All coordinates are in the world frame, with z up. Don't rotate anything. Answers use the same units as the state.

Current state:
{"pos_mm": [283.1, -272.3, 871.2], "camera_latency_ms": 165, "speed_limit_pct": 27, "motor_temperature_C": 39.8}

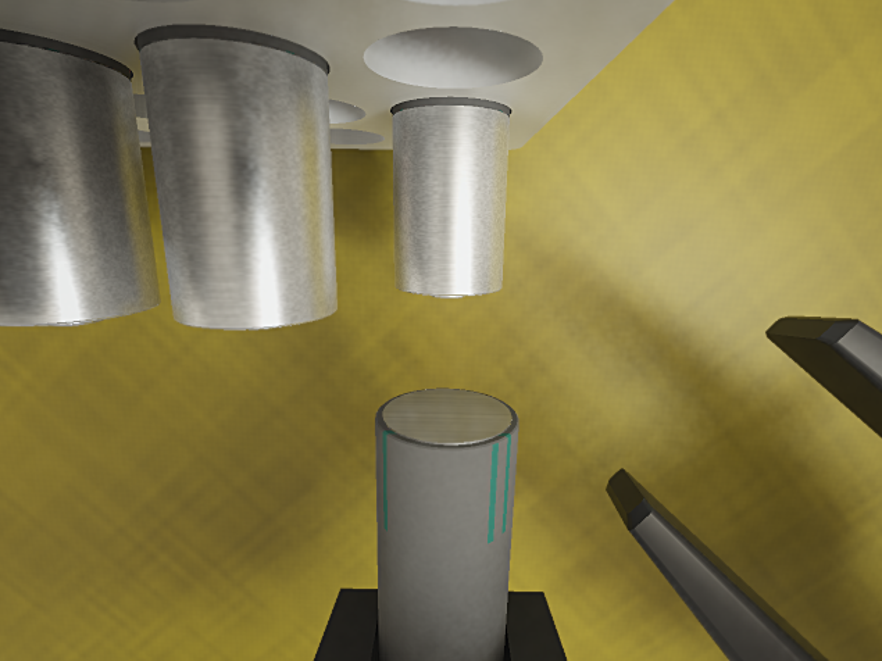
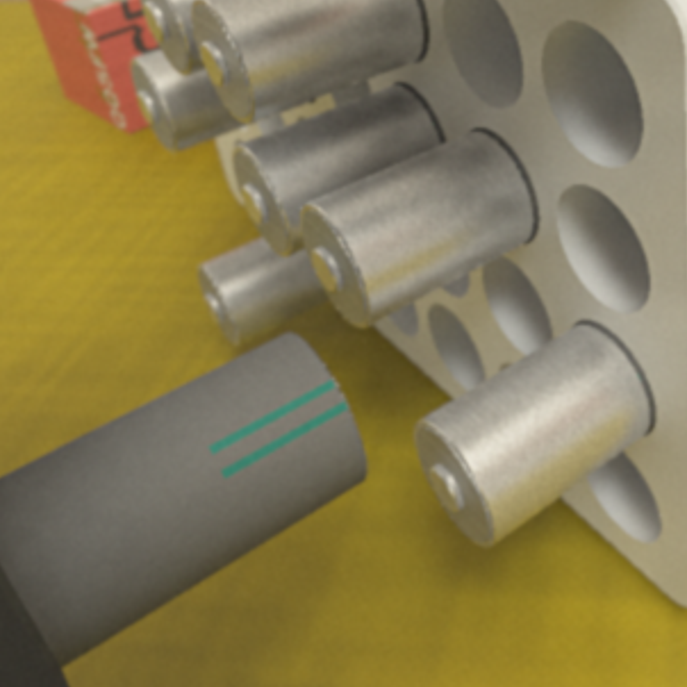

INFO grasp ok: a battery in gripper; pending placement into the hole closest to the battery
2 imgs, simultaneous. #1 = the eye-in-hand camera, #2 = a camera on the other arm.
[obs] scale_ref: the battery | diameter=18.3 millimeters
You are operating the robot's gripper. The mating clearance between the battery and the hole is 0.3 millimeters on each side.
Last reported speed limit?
27%

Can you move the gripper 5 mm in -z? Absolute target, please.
[283.1, -272.3, 866.2]
